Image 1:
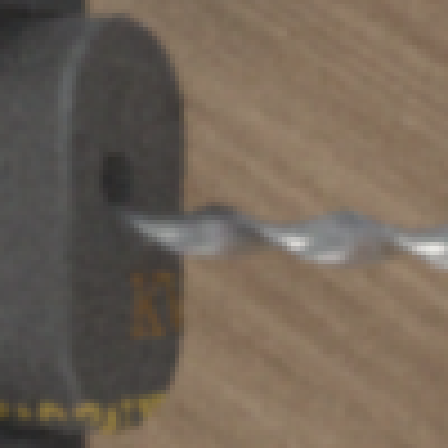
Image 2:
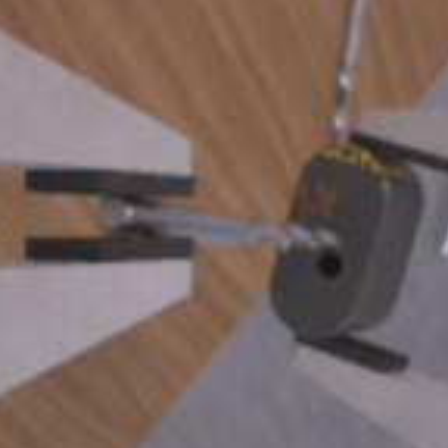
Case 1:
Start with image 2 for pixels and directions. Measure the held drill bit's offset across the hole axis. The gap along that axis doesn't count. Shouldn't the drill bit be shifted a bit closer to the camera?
No
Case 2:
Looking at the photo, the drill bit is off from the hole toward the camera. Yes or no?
Yes
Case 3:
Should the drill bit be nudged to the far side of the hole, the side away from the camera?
Yes
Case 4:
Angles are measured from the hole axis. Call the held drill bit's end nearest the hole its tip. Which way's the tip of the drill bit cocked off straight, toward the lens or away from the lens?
Away
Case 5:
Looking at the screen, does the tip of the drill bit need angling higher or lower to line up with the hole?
Higher
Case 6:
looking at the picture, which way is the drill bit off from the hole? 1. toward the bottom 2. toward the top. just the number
2
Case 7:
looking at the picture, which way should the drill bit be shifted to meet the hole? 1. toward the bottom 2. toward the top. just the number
1
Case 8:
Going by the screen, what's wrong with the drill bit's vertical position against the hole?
It's high
